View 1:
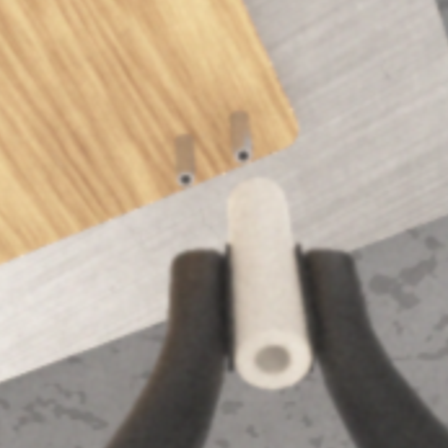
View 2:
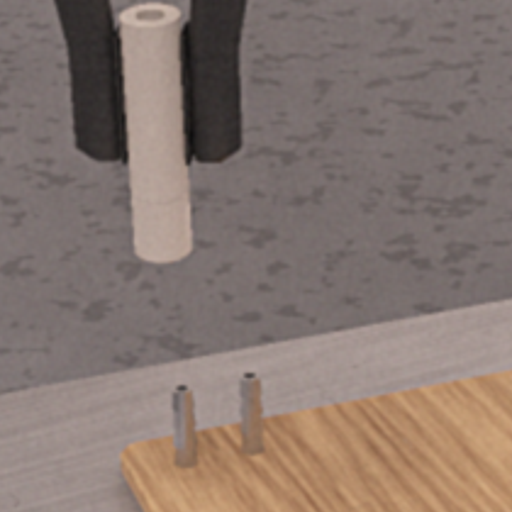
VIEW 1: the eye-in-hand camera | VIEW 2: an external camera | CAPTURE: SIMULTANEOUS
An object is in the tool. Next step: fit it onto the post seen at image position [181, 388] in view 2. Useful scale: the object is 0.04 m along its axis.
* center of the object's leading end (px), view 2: [163, 249]
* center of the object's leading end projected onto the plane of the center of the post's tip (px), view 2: [173, 413]
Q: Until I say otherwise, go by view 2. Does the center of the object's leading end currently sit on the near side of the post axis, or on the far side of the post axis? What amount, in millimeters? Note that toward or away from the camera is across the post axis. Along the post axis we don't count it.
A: 8 mm to the near side
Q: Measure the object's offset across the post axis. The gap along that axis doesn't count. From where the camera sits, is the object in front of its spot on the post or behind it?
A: in front
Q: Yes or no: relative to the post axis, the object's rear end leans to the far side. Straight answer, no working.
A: no
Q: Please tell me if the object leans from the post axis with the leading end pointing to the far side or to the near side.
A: far side
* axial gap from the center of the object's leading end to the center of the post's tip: 29 mm
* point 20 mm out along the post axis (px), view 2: [175, 279]
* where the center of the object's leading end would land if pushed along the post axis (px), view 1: [245, 114]
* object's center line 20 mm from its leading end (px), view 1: [263, 272]
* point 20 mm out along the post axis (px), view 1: [249, 215]
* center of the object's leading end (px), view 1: [256, 202]
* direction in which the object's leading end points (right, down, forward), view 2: [0.08, 0.88, 0.47]
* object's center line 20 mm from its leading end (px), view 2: [156, 134]
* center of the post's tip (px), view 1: [243, 155]
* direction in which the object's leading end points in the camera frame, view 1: [0.00, -0.54, 0.84]
